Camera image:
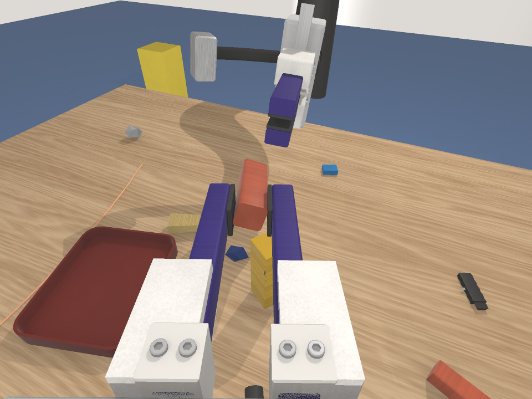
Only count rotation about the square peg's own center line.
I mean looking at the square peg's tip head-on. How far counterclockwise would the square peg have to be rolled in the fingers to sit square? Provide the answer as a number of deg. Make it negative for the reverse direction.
-16
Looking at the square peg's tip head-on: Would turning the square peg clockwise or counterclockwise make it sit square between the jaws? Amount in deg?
clockwise, 16°
